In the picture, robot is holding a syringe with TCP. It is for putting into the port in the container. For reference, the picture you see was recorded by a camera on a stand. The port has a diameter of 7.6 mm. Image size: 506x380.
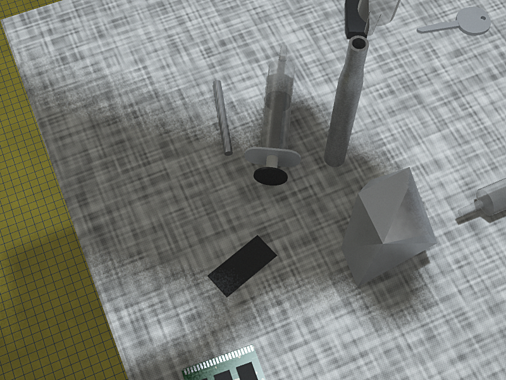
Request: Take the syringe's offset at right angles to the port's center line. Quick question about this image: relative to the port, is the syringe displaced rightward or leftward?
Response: It's displaced rightward.
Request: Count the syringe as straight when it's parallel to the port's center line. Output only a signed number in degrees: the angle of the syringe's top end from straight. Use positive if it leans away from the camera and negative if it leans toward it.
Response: -5
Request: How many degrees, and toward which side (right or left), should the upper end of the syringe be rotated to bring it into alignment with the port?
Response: 4° to the left
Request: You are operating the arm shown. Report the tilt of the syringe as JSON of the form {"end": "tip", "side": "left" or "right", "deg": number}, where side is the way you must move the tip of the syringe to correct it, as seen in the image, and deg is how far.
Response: {"end": "tip", "side": "right", "deg": 4}
